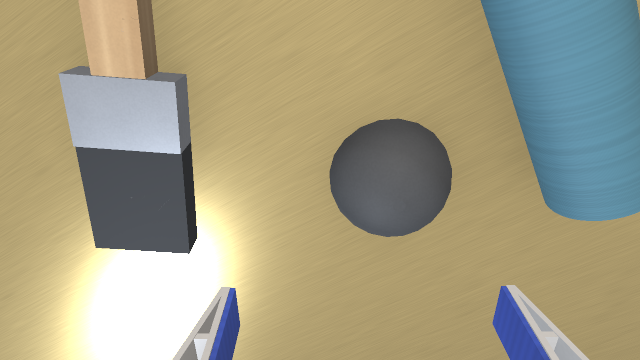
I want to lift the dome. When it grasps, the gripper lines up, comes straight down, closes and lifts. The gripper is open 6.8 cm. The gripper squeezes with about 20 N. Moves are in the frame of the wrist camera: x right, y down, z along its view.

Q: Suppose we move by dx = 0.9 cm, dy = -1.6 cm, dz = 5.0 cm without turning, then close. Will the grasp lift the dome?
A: No.
